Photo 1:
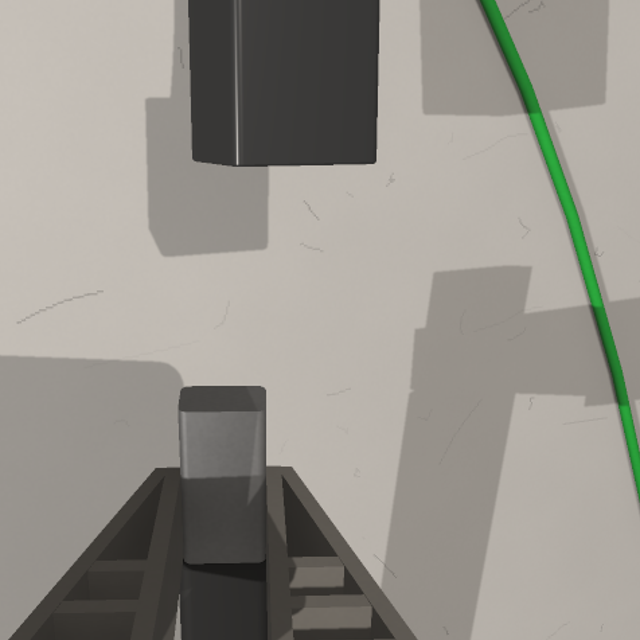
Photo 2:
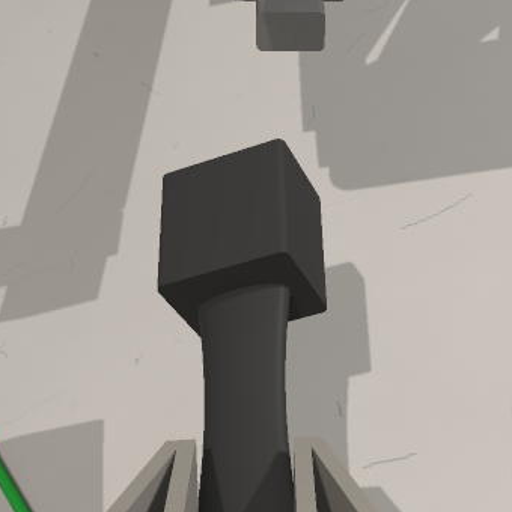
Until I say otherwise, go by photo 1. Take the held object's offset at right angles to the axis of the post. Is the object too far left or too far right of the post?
right

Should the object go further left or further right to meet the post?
left

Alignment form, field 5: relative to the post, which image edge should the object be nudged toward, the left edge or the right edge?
Left edge

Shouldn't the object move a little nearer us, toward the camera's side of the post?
Yes

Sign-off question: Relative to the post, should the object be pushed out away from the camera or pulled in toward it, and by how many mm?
In toward the camera, 10.0 mm

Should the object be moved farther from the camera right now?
No

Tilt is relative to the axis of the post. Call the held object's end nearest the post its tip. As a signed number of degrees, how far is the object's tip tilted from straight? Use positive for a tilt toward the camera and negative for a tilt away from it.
+10.2°
